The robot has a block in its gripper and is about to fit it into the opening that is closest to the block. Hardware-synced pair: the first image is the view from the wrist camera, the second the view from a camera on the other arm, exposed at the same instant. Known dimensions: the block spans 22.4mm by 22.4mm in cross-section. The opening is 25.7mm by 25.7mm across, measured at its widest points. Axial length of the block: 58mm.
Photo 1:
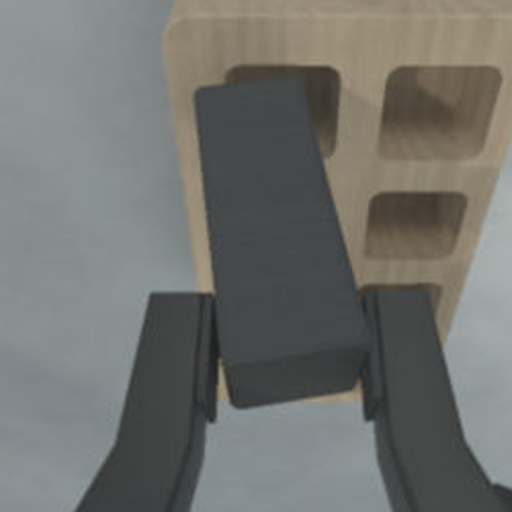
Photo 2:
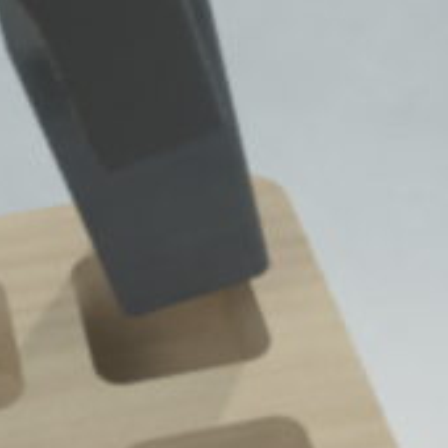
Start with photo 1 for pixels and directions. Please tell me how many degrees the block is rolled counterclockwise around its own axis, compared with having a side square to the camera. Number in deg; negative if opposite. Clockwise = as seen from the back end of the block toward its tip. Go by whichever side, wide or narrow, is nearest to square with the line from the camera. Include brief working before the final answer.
Across its tip, its midline runs from [201, 123] to [296, 113]
Square to the camera, that would run from [202, 126] to [296, 110]
So it's rolled about 5° clockwise
Final answer: -5

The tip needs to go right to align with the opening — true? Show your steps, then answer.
Tip at [249, 118], opening at [282, 116]
Gap along the axis ≈ 6.3 mm
Pushed straight in, it lands at [250, 102]
Its miss has a component of 32.4 px left
Scale that way ≈ 4.41 px/mm
Offset = 32.4 / 4.41 = 7.3 mm
Final answer: yes

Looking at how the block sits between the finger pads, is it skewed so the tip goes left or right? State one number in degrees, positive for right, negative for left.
-9

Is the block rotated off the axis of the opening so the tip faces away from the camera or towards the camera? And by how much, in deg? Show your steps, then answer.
Tip at [249, 118]
50 mm back along its center line: [288, 330]
If it were straight, that would be at [236, 298]
The difference has a component of 39.3 px away from the camera
At about 3.92 px/mm, that's 39.3 / 3.92 = 10.0 mm
Its back end leans asin(10.0 / 50) = 12° that way, so its tip points towards the camera
Final answer: 12° towards

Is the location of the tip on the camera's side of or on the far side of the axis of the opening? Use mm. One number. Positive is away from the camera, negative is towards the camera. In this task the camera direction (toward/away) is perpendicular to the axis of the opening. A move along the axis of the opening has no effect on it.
-3.1

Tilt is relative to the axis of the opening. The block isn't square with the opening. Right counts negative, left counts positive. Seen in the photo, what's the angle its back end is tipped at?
-10°
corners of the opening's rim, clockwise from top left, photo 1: [222, 64], [342, 65], [335, 160], [229, 160]
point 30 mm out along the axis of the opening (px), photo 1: [283, 202]
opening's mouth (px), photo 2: [168, 306]
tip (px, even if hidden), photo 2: [179, 237]
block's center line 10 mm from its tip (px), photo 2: [166, 200]
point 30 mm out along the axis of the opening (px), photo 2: [164, 152]
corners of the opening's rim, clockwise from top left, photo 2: [65, 259], [230, 230], [278, 355], [98, 390]
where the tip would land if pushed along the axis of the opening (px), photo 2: [179, 266]

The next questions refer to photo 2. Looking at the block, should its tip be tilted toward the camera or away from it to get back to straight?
toward

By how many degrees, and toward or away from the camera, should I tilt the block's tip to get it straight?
12 degrees, toward the camera.
